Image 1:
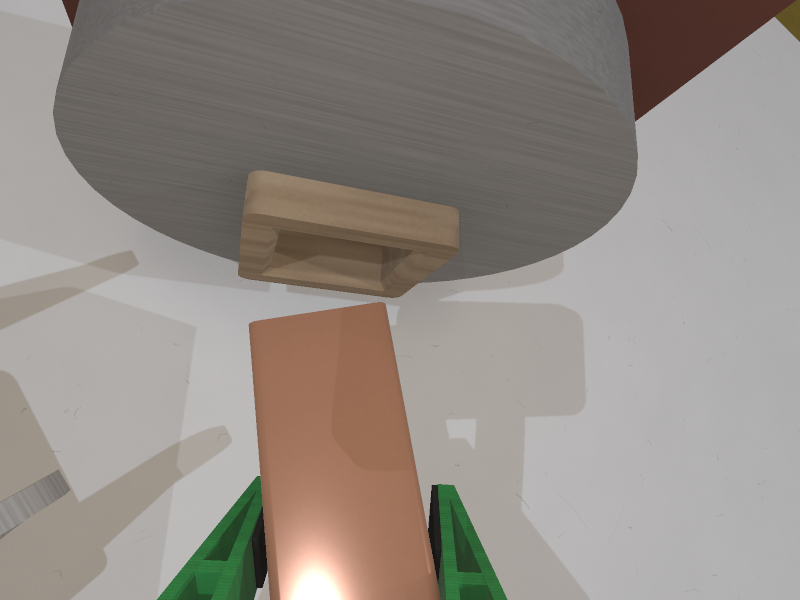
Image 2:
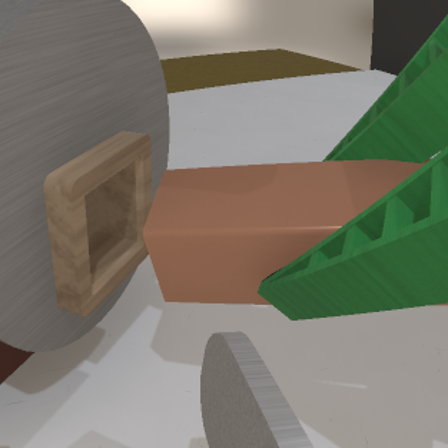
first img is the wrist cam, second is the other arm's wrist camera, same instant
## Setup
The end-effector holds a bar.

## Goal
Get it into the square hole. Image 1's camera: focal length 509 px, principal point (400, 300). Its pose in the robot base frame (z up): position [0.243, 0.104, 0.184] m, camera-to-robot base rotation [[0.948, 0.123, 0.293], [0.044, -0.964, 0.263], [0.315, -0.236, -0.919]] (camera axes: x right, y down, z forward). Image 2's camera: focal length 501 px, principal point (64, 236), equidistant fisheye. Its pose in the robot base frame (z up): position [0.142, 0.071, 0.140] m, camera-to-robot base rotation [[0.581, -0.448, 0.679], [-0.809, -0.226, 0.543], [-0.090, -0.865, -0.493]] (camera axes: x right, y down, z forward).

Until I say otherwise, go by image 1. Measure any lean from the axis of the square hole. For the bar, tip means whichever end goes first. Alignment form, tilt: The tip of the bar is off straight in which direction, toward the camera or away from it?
The tip is off straight by 8° away from the camera.
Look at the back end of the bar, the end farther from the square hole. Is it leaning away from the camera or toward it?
Toward it
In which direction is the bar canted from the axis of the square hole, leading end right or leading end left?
Left
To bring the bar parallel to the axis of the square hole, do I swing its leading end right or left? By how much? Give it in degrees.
Right, 12°
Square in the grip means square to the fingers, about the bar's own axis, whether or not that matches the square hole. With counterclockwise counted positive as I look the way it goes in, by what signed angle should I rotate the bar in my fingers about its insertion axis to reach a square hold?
2°
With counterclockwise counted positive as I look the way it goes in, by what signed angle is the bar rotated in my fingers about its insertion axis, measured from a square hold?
-2°
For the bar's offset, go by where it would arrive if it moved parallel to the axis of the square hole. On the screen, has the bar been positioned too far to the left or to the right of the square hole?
It has been positioned too far to the left.
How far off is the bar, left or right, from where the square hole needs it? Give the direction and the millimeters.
2.0 mm left
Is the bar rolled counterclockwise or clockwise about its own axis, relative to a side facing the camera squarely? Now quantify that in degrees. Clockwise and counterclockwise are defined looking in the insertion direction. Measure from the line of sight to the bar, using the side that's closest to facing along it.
Counterclockwise, 3°
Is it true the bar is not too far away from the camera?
Yes
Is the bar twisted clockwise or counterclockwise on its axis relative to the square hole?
Counterclockwise
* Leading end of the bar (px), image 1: (323, 333)
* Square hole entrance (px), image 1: (337, 264)
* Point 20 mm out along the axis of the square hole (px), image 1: (331, 342)
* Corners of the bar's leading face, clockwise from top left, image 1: (246, 322), (386, 300), (383, 342), (272, 360)
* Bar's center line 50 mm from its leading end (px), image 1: (354, 560)
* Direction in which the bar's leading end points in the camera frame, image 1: [-0.18, -0.91, 0.36]
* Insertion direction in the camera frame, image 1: [0.04, -0.96, 0.26]
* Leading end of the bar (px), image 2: (166, 235)
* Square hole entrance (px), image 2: (118, 223)
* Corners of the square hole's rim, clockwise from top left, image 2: (88, 198), (140, 161), (142, 242), (95, 288)
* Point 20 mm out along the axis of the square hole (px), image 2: (174, 237)
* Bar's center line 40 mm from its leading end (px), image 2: (297, 233)
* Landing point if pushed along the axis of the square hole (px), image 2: (114, 222)
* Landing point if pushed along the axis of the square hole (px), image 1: (329, 261)
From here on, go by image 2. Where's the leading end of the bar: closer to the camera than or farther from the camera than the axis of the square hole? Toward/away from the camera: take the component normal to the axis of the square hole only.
Closer
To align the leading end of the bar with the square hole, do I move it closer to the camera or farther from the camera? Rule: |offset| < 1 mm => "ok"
Farther
